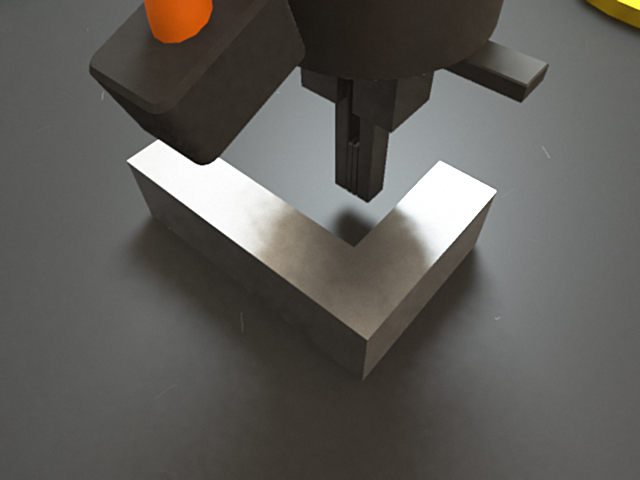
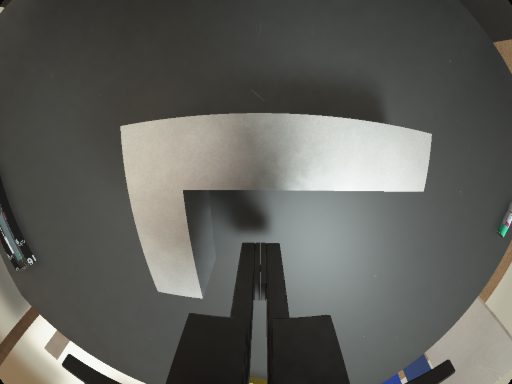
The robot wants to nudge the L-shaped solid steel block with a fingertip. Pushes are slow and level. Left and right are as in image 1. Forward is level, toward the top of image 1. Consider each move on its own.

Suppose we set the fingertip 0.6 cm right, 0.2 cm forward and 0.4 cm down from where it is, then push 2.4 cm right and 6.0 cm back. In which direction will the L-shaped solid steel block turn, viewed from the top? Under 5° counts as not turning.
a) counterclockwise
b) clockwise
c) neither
b

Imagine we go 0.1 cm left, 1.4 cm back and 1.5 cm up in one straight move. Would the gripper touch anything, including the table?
No.

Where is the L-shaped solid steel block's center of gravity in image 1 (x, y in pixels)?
(310, 244)

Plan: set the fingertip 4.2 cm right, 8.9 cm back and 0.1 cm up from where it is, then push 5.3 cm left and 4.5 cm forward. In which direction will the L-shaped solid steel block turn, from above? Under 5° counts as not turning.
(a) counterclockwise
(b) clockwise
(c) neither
c

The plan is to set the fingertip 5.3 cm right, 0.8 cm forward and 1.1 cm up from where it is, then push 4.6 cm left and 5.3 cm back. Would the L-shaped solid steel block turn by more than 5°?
Yes.

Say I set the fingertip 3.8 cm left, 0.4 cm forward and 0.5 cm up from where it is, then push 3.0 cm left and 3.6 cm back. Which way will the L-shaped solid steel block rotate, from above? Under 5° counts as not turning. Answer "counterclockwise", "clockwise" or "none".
counterclockwise

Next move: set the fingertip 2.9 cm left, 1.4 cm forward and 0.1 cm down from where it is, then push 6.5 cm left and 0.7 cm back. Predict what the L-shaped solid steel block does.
It slides, and turns counterclockwise by about 10° (seen from above).

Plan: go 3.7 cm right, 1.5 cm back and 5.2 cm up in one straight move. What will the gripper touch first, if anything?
Nothing

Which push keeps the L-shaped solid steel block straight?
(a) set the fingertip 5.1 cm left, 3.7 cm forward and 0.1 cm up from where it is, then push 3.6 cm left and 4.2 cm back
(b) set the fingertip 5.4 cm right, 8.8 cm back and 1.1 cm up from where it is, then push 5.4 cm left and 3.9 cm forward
(b)

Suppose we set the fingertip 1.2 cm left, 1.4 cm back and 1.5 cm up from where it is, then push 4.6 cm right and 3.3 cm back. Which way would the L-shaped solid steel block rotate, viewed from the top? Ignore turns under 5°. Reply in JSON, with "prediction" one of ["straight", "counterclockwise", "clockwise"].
{"prediction": "clockwise"}

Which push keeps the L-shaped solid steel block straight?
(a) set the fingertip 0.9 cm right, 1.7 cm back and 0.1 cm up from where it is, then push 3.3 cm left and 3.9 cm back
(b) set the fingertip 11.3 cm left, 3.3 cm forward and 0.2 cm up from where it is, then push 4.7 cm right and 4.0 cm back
(b)

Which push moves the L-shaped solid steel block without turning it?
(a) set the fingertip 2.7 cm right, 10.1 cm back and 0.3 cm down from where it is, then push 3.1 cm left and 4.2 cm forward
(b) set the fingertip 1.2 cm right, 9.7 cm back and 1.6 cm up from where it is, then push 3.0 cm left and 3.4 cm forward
(a)
